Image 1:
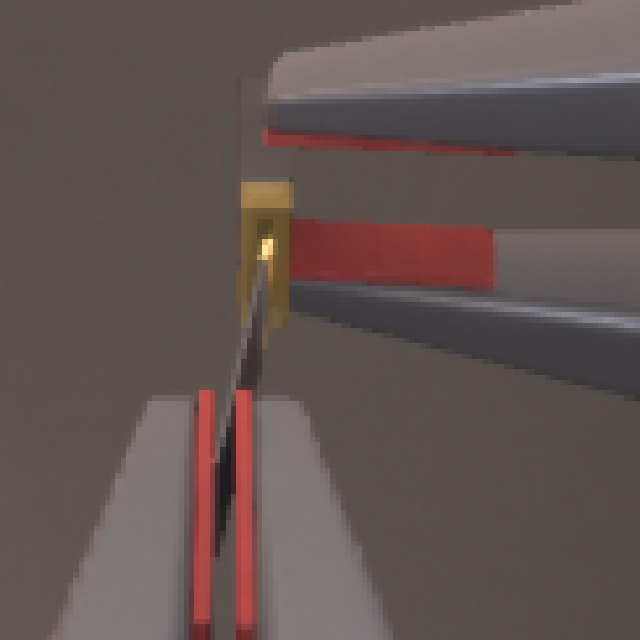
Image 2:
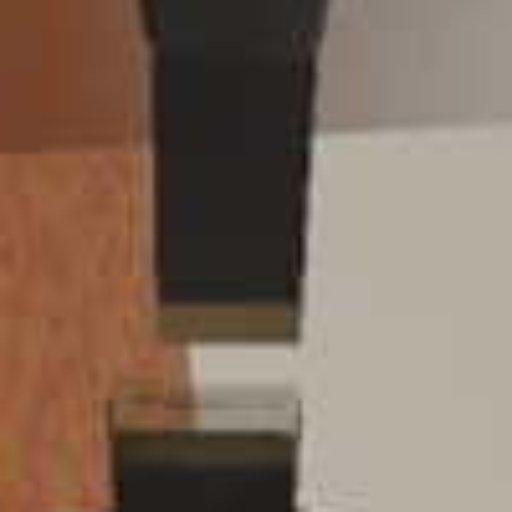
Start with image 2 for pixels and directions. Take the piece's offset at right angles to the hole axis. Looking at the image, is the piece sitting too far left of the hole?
No
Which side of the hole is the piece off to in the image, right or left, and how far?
Right, 2 mm
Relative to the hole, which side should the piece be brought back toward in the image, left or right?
Left
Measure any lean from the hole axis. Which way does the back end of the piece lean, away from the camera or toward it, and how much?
Away from the camera, 8 degrees.
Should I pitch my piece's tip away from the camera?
Yes.
